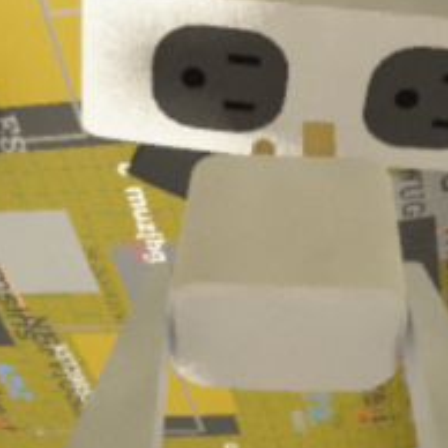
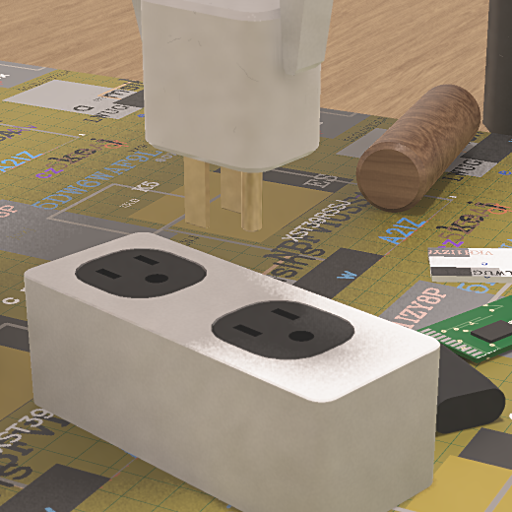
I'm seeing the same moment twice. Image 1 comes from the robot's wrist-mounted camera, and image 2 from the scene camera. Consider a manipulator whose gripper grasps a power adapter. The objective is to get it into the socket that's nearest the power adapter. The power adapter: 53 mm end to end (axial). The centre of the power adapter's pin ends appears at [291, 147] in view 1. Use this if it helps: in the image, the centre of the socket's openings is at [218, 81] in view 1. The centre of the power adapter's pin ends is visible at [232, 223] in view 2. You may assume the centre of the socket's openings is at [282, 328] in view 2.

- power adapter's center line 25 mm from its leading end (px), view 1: [289, 229]
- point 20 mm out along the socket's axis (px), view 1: [210, 132]
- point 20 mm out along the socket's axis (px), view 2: [282, 247]
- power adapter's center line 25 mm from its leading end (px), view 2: [231, 118]
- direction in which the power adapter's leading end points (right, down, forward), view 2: [-0.01, 0.90, 0.44]
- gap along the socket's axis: 2.1 cm
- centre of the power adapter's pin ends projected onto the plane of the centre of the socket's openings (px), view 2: [233, 307]
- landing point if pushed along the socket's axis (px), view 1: [292, 91]
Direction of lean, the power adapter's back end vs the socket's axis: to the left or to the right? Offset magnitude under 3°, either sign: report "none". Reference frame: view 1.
none
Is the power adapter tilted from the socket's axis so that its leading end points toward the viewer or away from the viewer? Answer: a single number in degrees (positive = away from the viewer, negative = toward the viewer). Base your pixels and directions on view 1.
0
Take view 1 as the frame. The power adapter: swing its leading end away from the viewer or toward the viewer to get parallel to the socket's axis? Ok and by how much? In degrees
0°
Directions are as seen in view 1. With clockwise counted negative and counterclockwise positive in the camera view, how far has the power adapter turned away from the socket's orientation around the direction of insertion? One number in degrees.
+5°
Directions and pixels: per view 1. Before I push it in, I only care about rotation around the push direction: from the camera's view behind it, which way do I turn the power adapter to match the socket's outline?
Clockwise
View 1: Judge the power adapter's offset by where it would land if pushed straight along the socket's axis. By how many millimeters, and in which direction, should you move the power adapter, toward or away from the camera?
1 mm toward the camera
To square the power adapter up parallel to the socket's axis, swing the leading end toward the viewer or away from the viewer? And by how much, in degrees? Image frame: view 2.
0°
